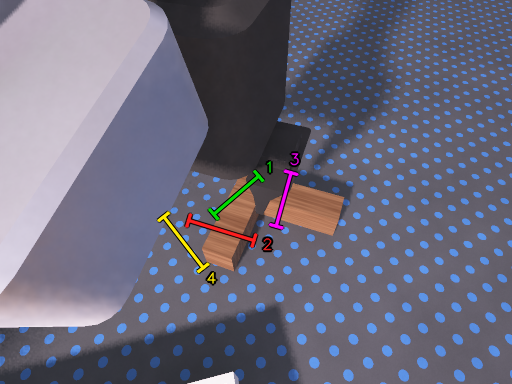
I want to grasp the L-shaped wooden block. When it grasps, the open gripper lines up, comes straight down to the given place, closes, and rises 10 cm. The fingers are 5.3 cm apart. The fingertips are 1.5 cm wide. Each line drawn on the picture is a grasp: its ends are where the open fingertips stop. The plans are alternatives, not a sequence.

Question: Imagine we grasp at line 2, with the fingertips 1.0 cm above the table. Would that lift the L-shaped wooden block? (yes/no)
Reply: yes

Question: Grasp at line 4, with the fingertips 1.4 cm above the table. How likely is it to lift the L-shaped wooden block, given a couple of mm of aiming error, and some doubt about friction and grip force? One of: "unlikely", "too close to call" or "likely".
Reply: unlikely

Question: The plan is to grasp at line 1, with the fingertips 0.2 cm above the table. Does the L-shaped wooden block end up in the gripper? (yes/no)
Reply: no
